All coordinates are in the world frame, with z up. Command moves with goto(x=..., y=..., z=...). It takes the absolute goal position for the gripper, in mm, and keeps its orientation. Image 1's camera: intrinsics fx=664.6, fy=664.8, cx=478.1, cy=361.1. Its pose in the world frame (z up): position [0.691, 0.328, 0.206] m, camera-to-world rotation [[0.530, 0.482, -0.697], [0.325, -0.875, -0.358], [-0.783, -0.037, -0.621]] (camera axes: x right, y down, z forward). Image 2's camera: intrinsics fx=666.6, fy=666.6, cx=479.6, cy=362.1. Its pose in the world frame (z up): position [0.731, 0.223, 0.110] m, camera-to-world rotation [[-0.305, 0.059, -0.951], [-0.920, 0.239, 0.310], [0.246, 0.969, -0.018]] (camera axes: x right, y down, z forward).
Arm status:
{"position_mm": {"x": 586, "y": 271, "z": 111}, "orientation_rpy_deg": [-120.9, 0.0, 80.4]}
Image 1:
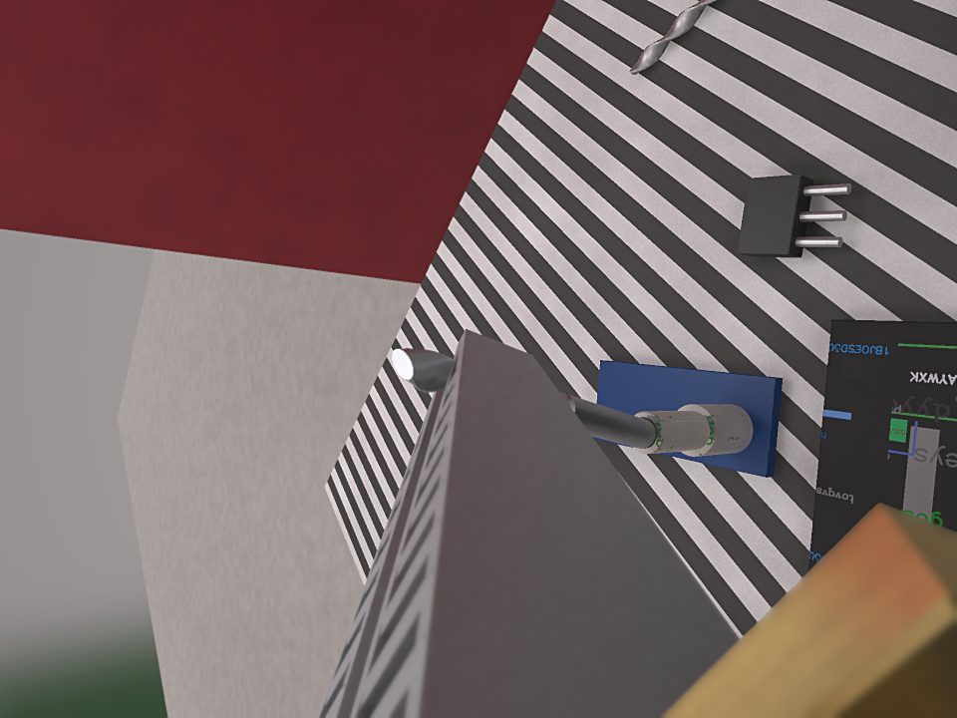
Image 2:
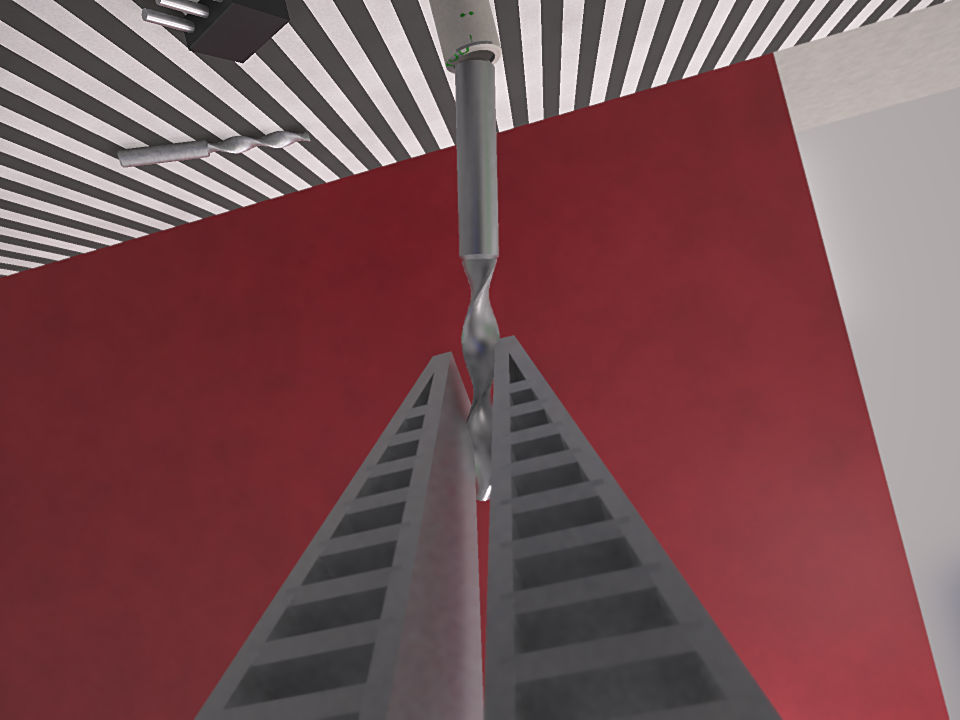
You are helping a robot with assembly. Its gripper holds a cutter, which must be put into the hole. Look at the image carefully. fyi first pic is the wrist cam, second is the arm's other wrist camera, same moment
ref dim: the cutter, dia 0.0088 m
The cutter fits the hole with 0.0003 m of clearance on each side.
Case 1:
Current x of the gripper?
586 mm
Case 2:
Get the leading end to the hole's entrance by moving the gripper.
goto(x=585, y=271, z=110)
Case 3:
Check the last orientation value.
[-120.9, 0.0, 80.4]
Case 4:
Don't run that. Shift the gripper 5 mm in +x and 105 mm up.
goto(x=591, y=271, z=216)
